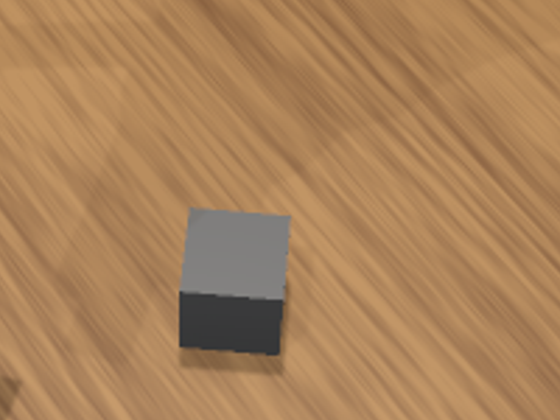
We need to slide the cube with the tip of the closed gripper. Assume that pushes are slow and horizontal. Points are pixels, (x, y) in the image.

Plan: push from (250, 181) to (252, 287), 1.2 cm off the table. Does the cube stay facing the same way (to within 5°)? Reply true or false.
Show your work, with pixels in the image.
In the image, it goes mostly down.
The center of mass is at (234, 282). Projected to the push's height, it's at (234, 290).
The push's line passes right of the center of mass.
Pushing down, right of the center of mass, turns it clockwise.
Answer: false
